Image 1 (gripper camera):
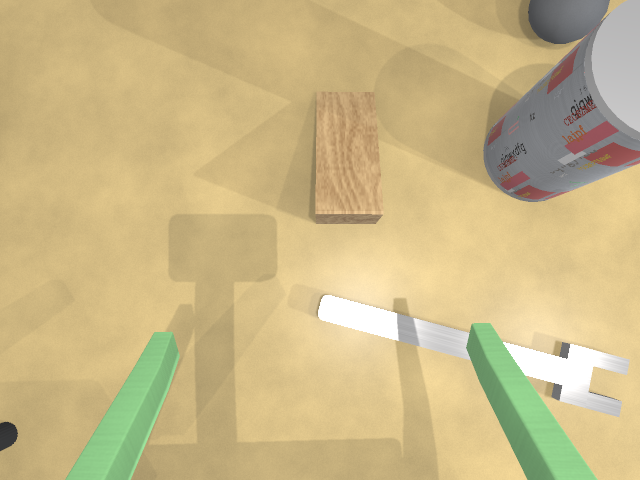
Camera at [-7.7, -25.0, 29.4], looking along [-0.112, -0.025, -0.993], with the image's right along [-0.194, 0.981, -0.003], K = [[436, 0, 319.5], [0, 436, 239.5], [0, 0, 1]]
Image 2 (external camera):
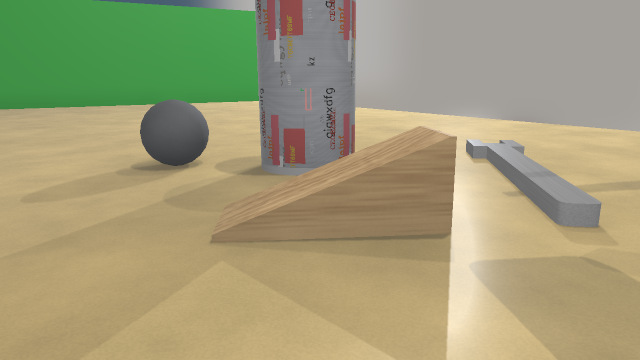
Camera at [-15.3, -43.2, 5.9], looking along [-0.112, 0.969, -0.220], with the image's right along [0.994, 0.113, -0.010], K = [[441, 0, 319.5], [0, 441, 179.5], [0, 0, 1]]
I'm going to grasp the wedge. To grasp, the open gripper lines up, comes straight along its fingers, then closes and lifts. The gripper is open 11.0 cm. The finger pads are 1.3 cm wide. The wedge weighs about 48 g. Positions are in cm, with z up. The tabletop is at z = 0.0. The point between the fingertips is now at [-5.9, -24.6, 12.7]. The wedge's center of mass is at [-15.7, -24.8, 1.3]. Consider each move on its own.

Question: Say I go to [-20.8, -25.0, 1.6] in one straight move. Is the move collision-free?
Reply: Yes

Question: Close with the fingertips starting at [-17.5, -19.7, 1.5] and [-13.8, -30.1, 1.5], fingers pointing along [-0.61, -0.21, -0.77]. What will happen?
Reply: It's held firmly, and lifts cleanly.

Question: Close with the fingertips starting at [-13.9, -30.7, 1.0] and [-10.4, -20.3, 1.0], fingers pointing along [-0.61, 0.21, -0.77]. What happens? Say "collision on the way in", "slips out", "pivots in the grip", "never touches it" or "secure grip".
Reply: slips out

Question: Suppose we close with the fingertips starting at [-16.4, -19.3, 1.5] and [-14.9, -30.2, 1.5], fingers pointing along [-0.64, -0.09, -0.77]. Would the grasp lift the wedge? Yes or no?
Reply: Yes

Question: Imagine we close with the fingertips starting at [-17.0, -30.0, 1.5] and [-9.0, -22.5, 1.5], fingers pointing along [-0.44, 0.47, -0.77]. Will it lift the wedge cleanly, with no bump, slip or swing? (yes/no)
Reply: no

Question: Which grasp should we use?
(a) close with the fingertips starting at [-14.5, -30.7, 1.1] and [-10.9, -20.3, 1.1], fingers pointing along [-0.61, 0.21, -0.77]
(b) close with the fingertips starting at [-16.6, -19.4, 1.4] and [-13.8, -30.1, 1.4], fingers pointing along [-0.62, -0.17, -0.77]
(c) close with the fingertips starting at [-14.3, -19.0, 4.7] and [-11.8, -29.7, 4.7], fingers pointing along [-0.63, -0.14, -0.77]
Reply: (b)

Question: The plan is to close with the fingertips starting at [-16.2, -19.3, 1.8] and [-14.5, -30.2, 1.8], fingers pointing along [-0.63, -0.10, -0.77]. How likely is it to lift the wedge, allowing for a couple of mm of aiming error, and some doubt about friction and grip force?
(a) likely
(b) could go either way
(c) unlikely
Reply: a

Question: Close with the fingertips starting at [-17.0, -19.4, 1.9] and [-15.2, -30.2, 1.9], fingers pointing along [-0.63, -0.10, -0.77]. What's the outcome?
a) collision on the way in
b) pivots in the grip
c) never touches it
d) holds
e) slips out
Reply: d

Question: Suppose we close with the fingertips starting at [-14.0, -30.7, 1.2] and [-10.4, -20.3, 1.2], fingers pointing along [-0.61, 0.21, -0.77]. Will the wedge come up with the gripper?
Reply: No

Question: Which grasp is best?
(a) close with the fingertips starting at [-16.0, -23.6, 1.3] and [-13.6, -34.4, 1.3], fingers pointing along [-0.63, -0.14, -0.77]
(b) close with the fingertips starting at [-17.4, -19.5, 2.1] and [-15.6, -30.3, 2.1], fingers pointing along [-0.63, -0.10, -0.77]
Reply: (b)

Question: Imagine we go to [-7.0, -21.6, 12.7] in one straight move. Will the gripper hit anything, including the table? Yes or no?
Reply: No
